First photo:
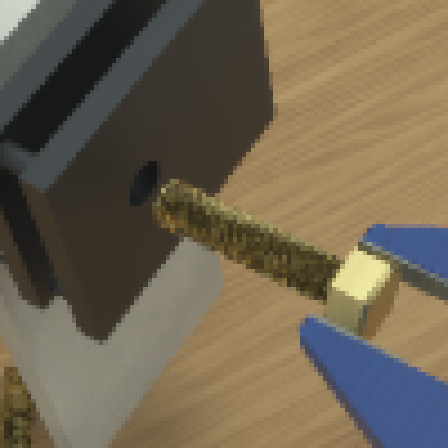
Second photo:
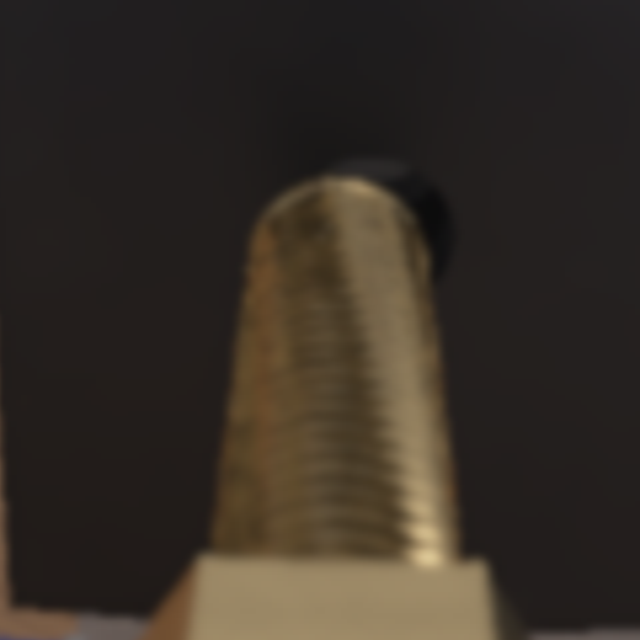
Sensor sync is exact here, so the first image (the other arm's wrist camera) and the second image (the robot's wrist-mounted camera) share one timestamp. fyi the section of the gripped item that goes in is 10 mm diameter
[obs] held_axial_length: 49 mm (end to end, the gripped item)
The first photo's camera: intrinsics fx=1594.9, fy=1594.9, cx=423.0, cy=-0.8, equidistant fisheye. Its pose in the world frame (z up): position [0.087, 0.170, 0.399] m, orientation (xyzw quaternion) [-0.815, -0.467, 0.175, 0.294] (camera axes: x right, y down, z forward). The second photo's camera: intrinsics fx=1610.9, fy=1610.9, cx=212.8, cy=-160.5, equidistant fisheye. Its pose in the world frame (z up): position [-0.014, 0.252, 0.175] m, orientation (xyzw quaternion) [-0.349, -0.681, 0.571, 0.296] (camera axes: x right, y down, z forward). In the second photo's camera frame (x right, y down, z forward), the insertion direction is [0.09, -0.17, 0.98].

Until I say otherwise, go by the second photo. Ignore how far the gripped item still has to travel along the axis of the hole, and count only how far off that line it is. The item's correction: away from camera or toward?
Away from the camera.
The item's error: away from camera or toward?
Toward the camera.
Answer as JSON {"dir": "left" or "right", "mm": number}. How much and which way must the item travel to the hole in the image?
{"dir": "right", "mm": 1.9}
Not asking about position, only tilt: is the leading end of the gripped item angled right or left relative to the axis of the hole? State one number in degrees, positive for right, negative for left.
-1.2
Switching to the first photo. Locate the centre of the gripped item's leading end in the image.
(166, 200)
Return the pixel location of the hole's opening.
(144, 183)
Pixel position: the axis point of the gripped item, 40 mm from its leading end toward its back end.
(341, 285)
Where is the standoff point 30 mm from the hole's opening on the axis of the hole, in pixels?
(269, 248)
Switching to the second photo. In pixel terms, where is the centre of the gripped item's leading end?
(337, 255)
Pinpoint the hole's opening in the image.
(370, 237)
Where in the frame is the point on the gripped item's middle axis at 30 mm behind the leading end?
(335, 563)
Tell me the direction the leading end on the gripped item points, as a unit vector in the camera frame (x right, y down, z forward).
[0.07, -0.17, 0.98]
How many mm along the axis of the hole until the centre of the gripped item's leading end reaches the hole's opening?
7.1 mm
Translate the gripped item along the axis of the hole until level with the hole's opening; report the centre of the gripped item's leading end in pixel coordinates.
(339, 207)
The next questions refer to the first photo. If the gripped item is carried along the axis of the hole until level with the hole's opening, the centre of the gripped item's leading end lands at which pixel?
(137, 185)
